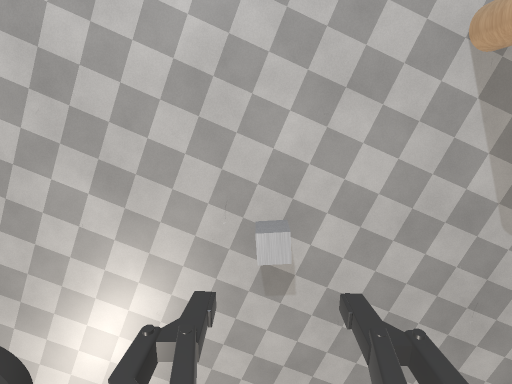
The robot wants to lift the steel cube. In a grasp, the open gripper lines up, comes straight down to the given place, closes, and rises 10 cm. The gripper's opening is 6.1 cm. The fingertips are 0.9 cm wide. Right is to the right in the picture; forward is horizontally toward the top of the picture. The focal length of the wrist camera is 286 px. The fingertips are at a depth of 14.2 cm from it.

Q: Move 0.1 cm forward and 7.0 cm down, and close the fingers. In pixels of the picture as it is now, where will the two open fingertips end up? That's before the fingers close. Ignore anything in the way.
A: [229, 239] and [313, 240]

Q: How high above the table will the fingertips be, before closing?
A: 0.7 cm

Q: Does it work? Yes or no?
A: Yes

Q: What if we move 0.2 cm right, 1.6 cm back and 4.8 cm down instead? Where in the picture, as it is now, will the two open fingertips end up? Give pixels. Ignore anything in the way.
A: [230, 276] and [321, 277]

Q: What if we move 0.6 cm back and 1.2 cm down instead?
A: [219, 295] and [332, 297]

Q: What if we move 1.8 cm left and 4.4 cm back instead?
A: [186, 371] and [300, 373]
